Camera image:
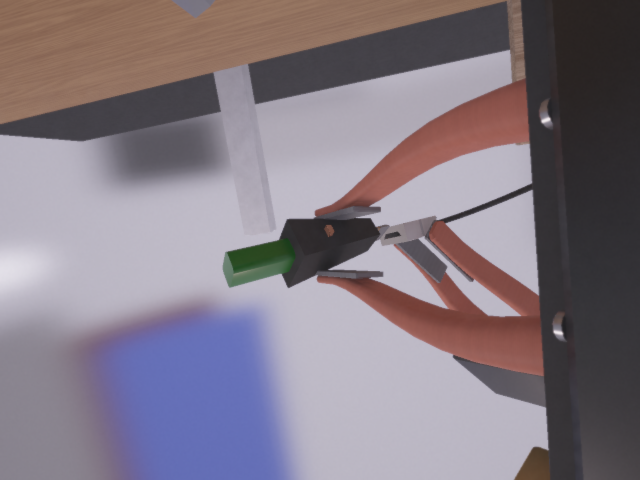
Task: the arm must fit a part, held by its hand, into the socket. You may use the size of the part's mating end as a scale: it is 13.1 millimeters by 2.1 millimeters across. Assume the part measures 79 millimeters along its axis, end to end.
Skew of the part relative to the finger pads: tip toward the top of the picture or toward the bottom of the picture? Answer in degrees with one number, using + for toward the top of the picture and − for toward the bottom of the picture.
11
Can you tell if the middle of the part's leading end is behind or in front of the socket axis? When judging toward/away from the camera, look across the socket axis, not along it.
in front
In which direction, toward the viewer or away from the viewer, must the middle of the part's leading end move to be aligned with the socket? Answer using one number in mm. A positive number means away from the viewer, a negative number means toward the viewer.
2.6
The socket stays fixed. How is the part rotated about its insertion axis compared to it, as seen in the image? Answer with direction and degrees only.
counterclockwise 27 degrees
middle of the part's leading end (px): (383, 231)
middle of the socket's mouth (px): (392, 235)
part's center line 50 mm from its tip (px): (294, 253)
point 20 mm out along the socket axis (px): (360, 243)
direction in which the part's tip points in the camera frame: [0.85, -0.20, 0.48]
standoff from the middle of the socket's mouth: 6.6 mm
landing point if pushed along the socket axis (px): (393, 228)
